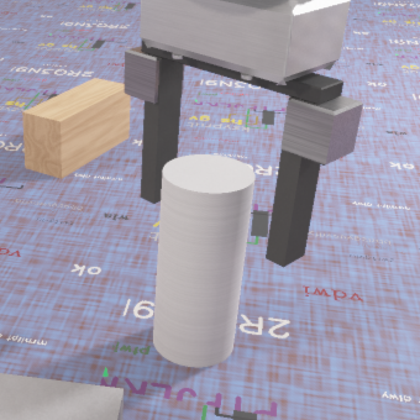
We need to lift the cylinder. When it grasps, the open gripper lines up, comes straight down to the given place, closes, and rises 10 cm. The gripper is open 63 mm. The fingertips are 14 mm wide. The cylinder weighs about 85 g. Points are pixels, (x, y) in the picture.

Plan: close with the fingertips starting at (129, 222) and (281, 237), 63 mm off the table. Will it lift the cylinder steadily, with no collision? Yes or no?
Yes
